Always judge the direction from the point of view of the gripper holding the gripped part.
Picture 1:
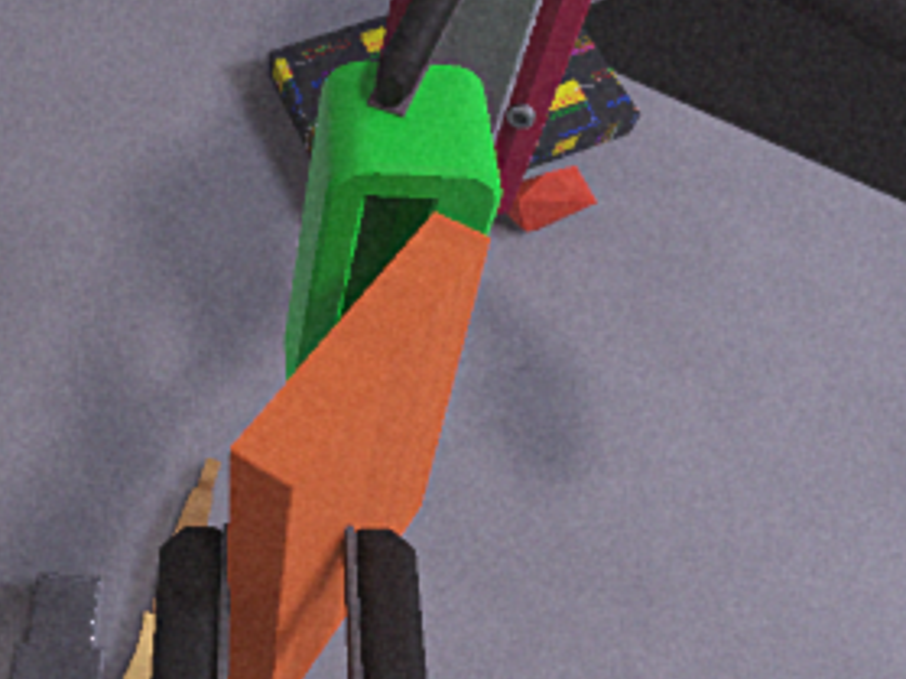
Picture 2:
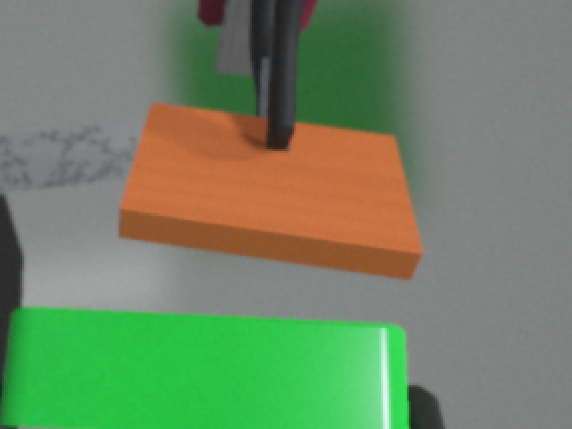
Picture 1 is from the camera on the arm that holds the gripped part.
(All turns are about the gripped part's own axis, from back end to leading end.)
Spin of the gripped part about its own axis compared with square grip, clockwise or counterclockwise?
clockwise
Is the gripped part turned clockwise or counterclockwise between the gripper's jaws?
clockwise
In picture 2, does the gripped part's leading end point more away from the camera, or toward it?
toward
